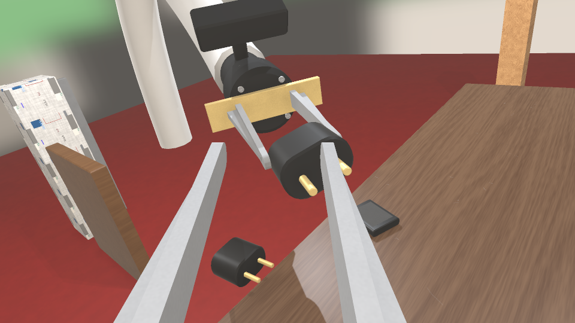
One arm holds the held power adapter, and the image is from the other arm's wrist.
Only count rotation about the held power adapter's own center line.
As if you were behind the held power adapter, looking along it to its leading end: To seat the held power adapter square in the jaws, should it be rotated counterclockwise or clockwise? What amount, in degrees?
counterclockwise, 15°
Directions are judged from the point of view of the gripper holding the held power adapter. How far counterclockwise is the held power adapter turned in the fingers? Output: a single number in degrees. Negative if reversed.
-15
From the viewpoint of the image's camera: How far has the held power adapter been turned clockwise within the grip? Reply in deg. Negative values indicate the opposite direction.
-15
